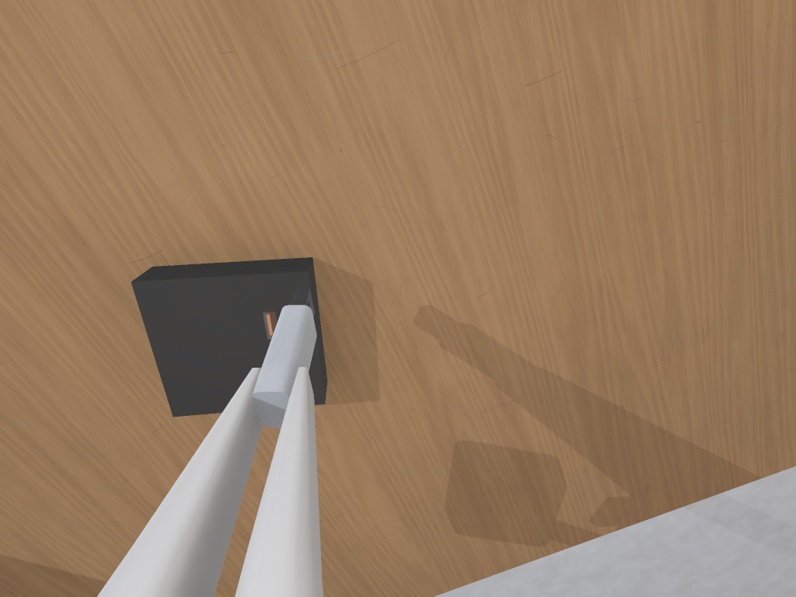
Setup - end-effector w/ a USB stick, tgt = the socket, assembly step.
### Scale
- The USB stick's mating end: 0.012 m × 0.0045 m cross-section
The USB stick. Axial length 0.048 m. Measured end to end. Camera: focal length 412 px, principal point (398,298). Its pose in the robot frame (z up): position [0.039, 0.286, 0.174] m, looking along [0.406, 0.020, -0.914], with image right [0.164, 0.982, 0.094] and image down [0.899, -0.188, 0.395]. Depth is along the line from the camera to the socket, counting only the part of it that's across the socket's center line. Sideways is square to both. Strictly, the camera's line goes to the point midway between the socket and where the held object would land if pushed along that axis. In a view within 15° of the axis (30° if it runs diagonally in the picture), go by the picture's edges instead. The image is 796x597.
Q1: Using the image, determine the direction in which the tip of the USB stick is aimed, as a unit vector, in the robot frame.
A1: [-0.24, 0.13, -0.96]
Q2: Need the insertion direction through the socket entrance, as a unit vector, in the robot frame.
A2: [0.00, 0.00, -1.00]
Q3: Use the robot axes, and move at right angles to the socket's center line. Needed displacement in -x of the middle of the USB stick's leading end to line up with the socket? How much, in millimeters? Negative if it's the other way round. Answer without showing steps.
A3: -14.2
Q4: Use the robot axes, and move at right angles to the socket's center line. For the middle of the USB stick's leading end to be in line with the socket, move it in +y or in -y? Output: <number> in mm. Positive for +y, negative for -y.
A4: -19.9
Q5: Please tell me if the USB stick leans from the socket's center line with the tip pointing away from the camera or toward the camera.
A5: Toward
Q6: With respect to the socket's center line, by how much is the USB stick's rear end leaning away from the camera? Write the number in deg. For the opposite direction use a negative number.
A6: 16
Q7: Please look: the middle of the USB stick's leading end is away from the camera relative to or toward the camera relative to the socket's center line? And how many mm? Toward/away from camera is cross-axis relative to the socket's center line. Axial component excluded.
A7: 22.6 mm toward
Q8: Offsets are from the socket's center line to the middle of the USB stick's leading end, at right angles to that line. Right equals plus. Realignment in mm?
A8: -9.2 mm
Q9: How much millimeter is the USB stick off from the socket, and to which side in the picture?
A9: 9.2 mm to the right
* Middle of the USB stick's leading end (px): (306,300)
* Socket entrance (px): (271,325)
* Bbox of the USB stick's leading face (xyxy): [297, 287, 314, 313]
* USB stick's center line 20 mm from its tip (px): (295,338)
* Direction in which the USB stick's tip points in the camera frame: [0.00, -0.62, 0.79]
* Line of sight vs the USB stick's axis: 40 degrees
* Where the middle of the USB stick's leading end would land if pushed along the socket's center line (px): (310,285)
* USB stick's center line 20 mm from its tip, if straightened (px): (299,325)
